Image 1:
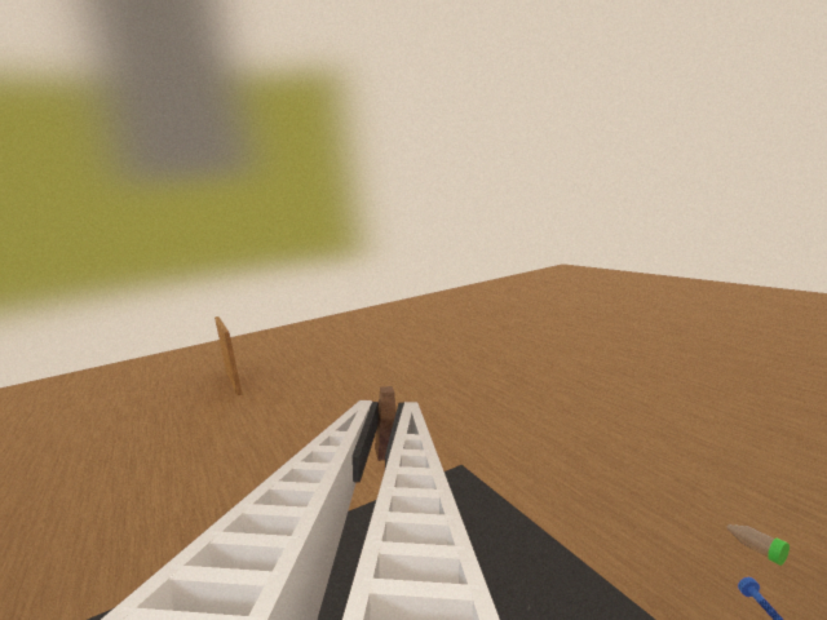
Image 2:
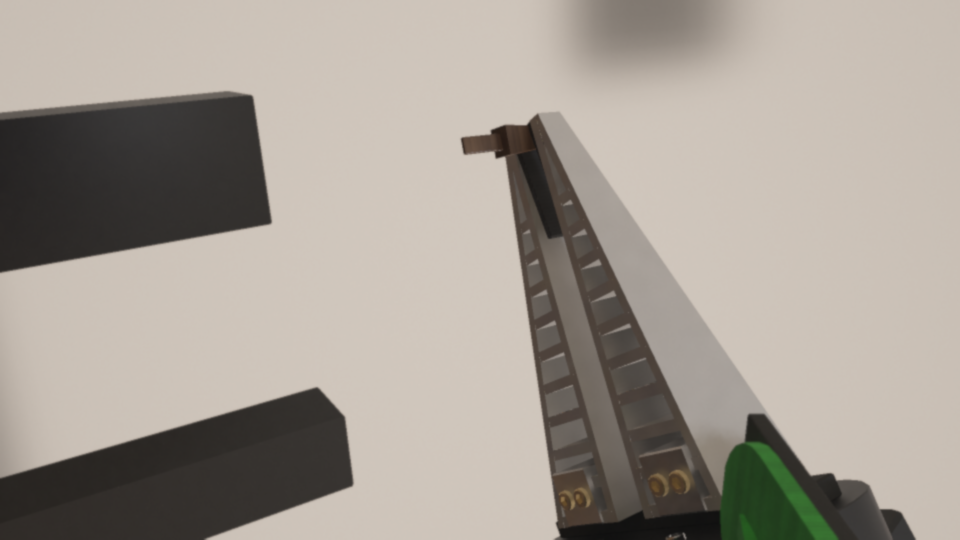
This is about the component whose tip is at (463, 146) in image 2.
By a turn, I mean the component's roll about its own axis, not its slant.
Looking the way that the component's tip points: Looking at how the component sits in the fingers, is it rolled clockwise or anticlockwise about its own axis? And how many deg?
anticlockwise, 17°
